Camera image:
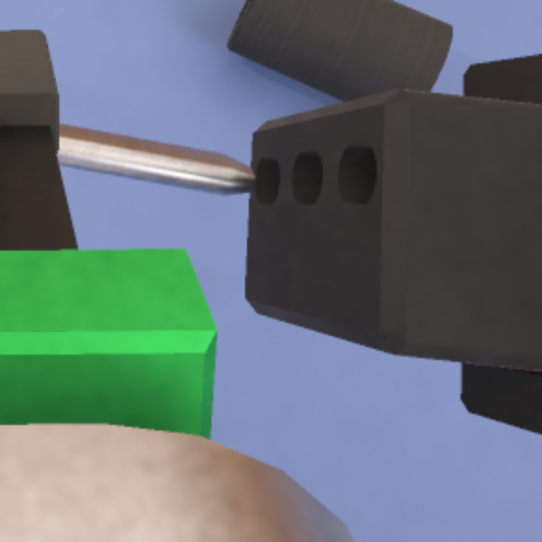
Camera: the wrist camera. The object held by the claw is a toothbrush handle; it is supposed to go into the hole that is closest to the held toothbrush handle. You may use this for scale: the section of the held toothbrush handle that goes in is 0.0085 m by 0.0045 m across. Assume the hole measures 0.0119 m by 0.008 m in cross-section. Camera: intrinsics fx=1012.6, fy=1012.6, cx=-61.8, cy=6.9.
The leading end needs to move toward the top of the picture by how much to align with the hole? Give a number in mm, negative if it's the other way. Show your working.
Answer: Leading end at (250, 179), hole at (306, 177)
Gap along the axis ≈ 9.0 mm
Pushed straight in, it lands at (310, 186)
Its miss has a component of 7.9 px toward the bottom of the picture
Scale that way ≈ 6.8 px/mm
Offset = 7.9 / 6.8 = 1.2 mm
Final answer: 1.2
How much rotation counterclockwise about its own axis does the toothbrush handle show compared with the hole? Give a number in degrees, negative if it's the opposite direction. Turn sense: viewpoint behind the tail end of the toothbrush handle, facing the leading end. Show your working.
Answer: Across its leading end, its midline runs from (247, 187) to (252, 171)
Matched to the hole, that would run from (249, 188) to (251, 170)
So it's rolled about 29° clockwise
Final answer: -29
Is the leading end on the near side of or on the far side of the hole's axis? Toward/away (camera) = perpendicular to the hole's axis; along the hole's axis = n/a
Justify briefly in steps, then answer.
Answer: Leading end at (250, 179), hole at (306, 177)
Gap along the axis ≈ 9.0 mm
Pushed straight in, it lands at (310, 186)
Its miss has a component of 3.8 px to the near side
Scale that way ≈ 2.61 px/mm
Offset = 3.8 / 2.61 = 1.5 mm
Final answer: near side
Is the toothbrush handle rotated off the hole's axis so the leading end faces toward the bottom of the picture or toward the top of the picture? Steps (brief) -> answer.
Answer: Leading end at (250, 179)
20 mm back along its center line: (116, 154)
If it were straight, that would be at (115, 164)
The difference has a component of 9.5 px toward the top of the picture
At about 6.84 px/mm, that's 9.5 / 6.84 = 1.4 mm
Its tail end leans asin(1.4 / 20) = 4° that way, so its leading end points toward the bottom of the picture
Final answer: down
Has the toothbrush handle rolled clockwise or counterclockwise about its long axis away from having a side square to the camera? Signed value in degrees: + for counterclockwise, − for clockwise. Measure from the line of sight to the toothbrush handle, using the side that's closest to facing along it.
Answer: -24
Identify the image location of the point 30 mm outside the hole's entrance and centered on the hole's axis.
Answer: (107, 155)
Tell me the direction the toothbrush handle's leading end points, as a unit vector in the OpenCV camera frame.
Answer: [0.98, 0.18, 0.00]
